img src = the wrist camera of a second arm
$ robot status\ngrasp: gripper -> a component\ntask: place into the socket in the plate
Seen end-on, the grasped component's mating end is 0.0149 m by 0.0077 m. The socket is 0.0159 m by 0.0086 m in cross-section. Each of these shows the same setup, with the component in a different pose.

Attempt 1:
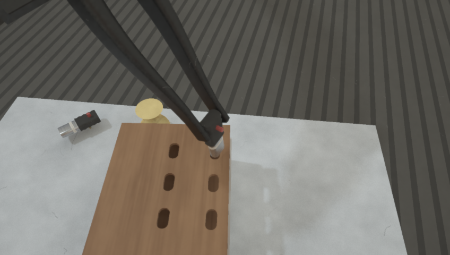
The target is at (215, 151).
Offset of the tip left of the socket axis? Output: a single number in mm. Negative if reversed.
-1.9

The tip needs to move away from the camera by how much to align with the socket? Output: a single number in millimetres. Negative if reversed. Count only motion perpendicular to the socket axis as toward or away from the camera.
+4.8

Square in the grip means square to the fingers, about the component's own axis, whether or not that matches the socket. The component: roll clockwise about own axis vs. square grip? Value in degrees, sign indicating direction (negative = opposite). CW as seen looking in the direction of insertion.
-5.2

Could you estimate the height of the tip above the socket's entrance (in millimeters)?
8.9 mm

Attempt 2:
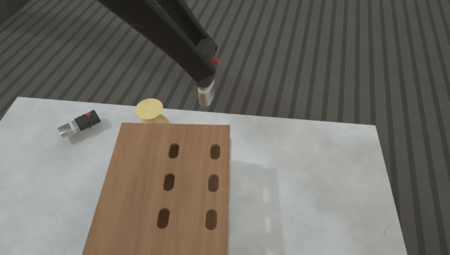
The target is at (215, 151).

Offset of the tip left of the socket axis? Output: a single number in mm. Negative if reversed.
+3.7

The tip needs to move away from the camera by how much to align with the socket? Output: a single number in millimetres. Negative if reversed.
-2.4

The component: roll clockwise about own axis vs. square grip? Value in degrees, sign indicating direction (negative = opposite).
+18.5

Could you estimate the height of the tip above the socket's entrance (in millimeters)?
63.7 mm

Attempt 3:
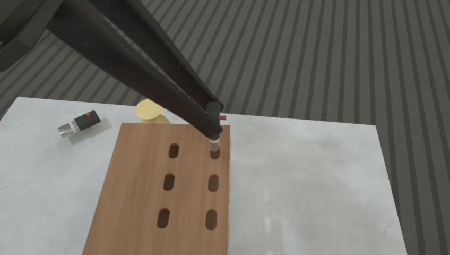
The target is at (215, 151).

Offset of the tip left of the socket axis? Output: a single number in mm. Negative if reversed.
0.0

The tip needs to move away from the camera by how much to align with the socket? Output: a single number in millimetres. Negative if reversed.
0.0

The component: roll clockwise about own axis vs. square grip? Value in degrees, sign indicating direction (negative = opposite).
0.0

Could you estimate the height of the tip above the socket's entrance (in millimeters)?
11.0 mm

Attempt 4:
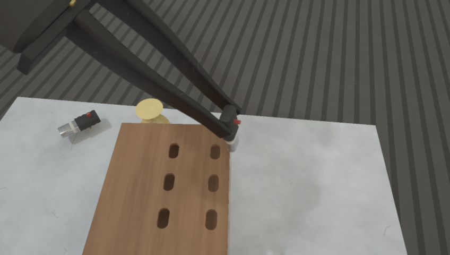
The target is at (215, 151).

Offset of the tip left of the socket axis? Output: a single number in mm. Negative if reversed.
-15.7

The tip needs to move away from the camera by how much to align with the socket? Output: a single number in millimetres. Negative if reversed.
-4.6

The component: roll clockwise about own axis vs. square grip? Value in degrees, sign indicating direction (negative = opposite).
+0.1

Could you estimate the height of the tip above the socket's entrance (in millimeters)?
2.2 mm

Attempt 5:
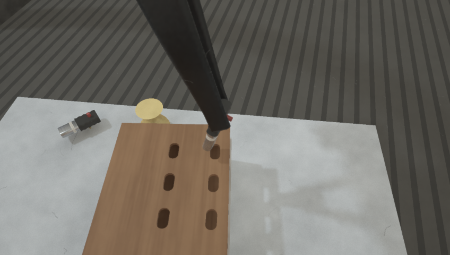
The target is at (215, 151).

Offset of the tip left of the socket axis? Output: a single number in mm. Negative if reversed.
+5.3

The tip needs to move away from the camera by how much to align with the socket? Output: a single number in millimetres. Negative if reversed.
+2.0

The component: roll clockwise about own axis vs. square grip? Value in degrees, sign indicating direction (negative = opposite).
+20.9

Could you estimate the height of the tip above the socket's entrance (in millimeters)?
13.5 mm

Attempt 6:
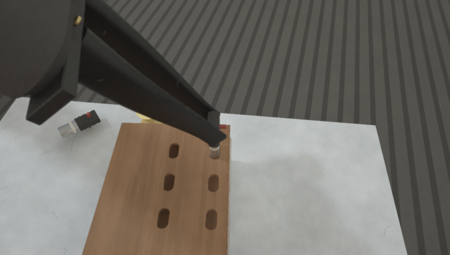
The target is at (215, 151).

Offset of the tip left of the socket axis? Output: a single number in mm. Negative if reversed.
+0.1

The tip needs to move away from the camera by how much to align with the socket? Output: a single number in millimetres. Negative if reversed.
-0.2

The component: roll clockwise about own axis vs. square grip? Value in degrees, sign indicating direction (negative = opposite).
+14.6

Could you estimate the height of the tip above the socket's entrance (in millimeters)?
0.2 mm

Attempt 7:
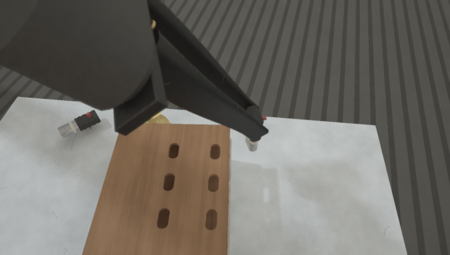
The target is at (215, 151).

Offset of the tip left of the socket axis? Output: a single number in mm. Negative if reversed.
-30.8

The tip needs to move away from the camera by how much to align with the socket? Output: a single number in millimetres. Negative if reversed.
-6.1

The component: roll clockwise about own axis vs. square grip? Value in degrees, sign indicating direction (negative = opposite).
-3.2

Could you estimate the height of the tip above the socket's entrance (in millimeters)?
3.4 mm
